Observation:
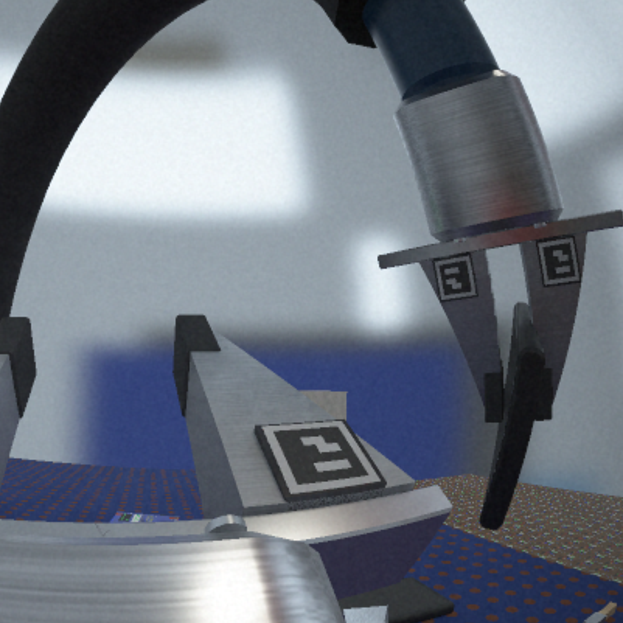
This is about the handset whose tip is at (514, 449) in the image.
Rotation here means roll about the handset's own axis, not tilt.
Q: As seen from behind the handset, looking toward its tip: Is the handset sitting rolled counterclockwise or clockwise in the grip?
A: Counterclockwise

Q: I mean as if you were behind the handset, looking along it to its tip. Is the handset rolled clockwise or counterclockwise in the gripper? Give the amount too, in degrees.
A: Counterclockwise, 12 degrees

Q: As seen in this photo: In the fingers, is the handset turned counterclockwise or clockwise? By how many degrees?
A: Clockwise, 12 degrees
